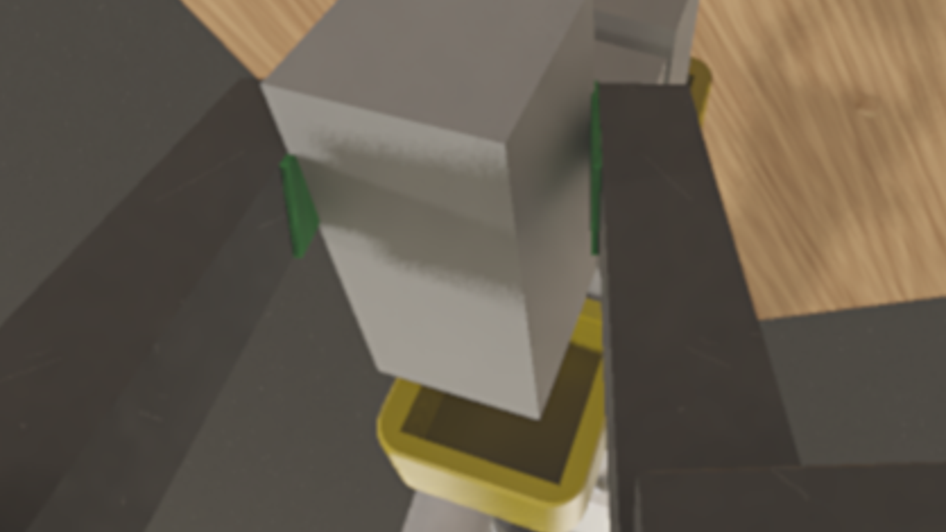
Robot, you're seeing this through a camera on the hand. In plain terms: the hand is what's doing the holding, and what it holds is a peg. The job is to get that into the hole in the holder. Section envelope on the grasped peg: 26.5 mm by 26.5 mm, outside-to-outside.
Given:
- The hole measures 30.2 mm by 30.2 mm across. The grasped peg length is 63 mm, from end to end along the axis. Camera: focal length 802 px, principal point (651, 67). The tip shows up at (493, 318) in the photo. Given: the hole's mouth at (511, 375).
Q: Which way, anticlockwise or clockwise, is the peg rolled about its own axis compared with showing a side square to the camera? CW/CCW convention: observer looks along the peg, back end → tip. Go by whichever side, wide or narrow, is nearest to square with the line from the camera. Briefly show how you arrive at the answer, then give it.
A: Across its tip, its midline runs from (419, 296) to (569, 340)
Square to the camera, that would run from (410, 338) to (572, 298)
So it's rolled about 33° clockwise
Answer: Clockwise
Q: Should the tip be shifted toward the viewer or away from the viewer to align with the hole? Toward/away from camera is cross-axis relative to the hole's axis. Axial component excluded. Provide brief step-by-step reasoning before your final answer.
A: Tip at (493, 318), hole at (511, 375)
Gap along the axis ≈ 24.7 mm
Pushed straight in, it lands at (503, 372)
Its miss has a component of 5.1 px away from the viewer
Scale that way ≈ 5.29 px/mm
Offset = 5.1 / 5.29 = 1.0 mm
Answer: Toward
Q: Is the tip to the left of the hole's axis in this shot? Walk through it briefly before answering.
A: Tip at (493, 318), hole at (511, 375)
Gap along the axis ≈ 24.7 mm
Pushed straight in, it lands at (503, 372)
Its miss has a component of 7.8 px to the left
Scale that way ≈ 5.52 px/mm
Offset = 7.8 / 5.52 = 1.4 mm
Answer: Yes
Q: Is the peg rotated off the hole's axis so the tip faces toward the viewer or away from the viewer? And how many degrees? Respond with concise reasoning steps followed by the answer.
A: Tip at (493, 318)
50 mm back along its center line: (454, 108)
If it were straight, that would be at (459, 142)
The difference has a component of 35.4 px away from the viewer
At about 6.71 px/mm, that's 35.4 / 6.71 = 5.3 mm
Its back end leans asin(5.3 / 50) = 6° that way, so its tip points toward the viewer
Answer: 6 deg toward
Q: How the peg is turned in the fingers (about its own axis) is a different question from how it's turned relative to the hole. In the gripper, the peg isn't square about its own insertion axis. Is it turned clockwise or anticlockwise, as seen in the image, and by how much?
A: clockwise, 19°
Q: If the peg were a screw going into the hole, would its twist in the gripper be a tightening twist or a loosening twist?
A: It would be a tightening twist of 19 degrees.
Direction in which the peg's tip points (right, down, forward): [-0.04, 0.72, 0.69]
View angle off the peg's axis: 30 deg
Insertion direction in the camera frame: [-0.07, 0.65, 0.76]
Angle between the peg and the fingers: 69 deg
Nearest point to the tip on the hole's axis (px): (502, 321)
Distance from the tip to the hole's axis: 1.7 mm
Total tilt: 6 deg
